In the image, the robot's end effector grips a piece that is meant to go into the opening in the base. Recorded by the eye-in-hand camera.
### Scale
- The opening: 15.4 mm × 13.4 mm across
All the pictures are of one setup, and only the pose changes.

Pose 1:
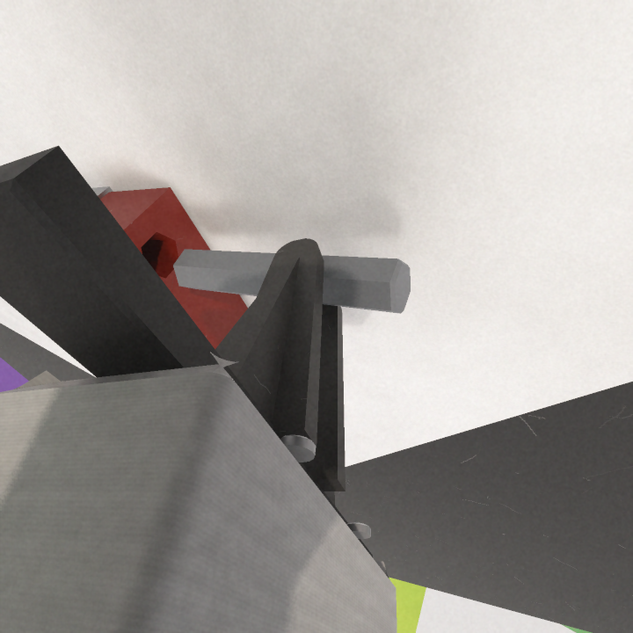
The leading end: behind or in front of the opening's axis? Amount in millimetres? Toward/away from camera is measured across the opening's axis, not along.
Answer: Behind, 3 mm
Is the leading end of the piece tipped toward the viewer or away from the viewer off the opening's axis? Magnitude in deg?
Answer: 0°
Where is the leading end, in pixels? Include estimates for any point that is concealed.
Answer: x=188, y=269

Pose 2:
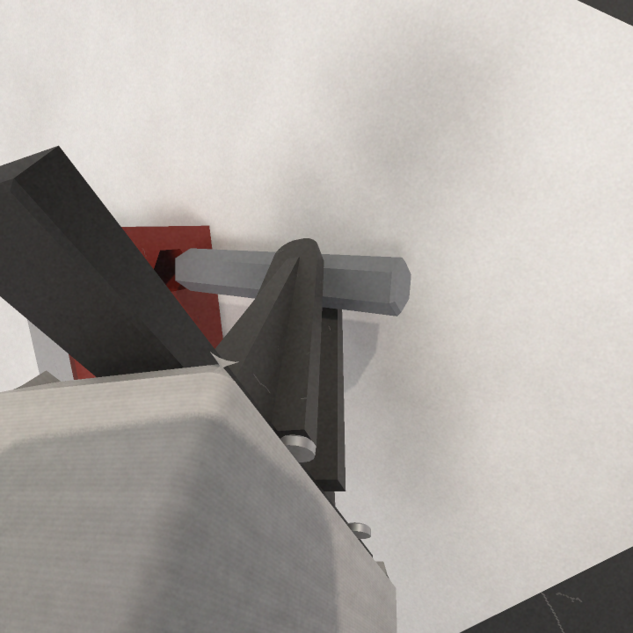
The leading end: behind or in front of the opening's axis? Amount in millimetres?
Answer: Behind, 3 mm
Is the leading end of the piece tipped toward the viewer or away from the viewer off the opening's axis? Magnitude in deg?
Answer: Toward, 1°
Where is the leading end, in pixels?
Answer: x=188, y=269

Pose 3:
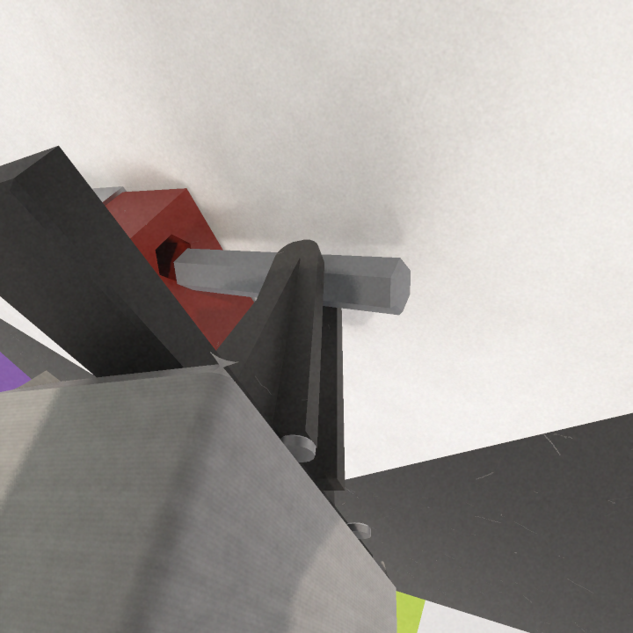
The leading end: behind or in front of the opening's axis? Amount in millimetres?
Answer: Behind, 4 mm
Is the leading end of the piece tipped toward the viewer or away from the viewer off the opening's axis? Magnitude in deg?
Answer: Toward, 1°
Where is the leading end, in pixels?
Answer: x=188, y=269

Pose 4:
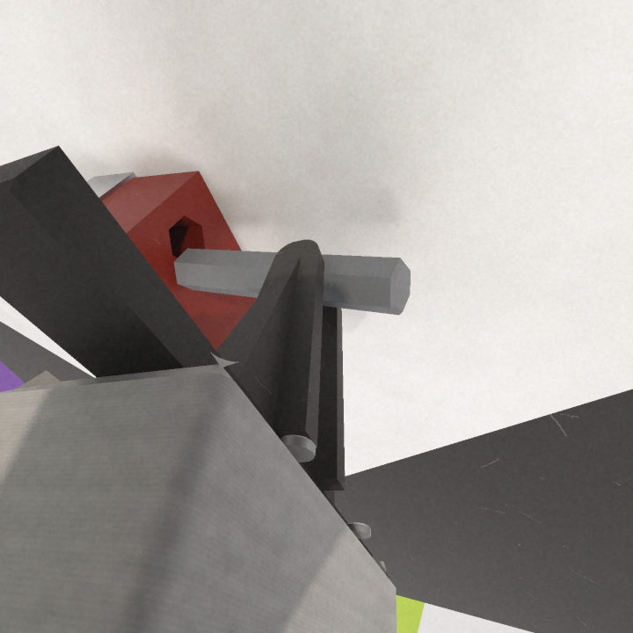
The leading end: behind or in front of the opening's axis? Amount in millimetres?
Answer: 0 mm
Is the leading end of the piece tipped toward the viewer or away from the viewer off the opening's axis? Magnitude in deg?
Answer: 0°
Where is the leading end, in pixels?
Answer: x=188, y=269

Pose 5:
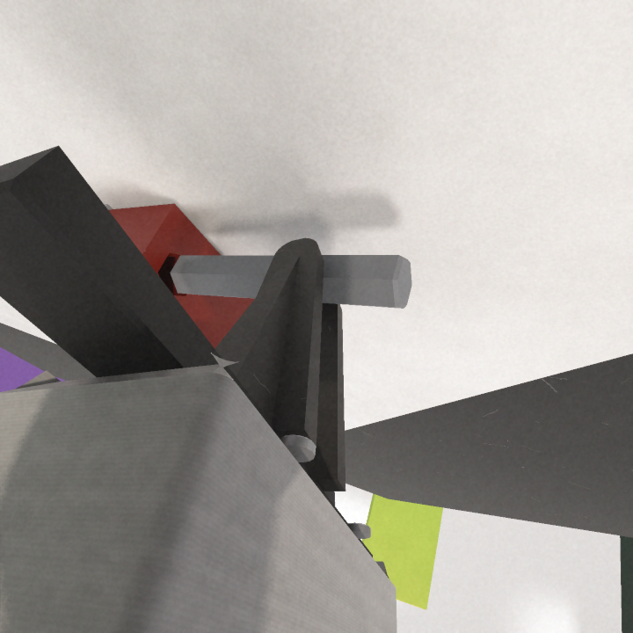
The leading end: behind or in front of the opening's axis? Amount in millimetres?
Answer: 0 mm
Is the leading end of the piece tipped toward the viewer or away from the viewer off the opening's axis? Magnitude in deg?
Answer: 0°
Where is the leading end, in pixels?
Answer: x=185, y=275

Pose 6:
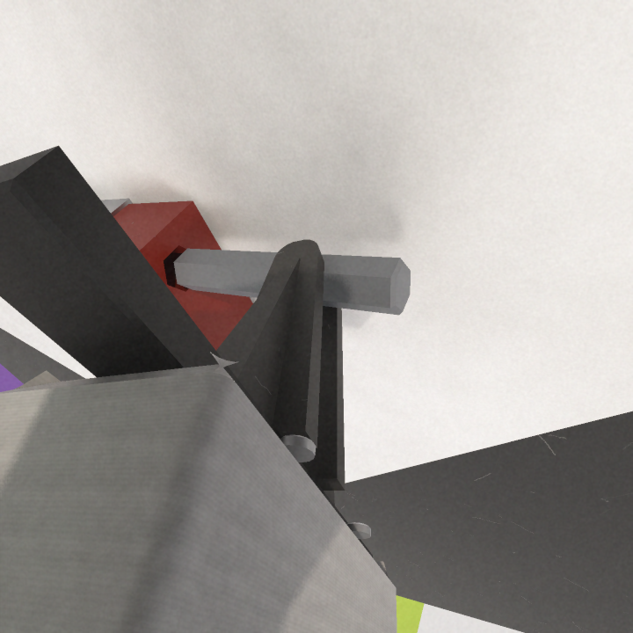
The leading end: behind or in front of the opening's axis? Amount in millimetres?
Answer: 0 mm
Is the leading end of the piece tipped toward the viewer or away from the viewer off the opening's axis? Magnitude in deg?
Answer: 0°
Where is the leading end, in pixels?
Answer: x=188, y=269

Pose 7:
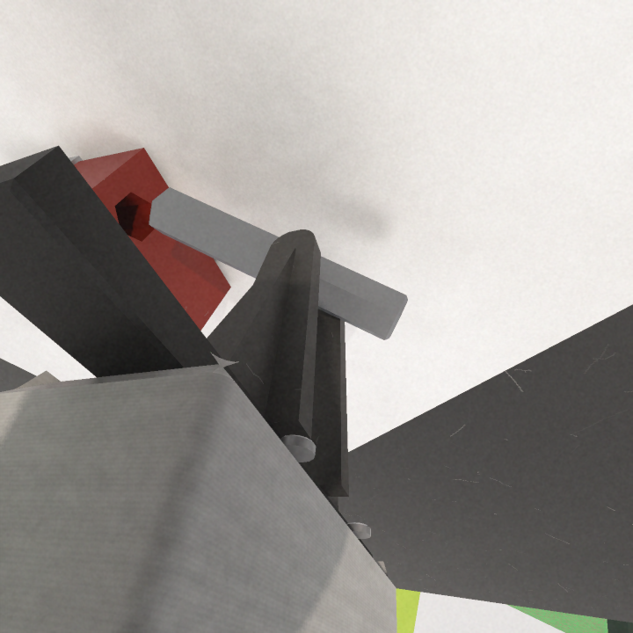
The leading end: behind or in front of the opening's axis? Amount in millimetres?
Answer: In front, 6 mm
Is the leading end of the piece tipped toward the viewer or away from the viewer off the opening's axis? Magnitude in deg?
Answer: Toward, 9°
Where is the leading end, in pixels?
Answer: x=163, y=209
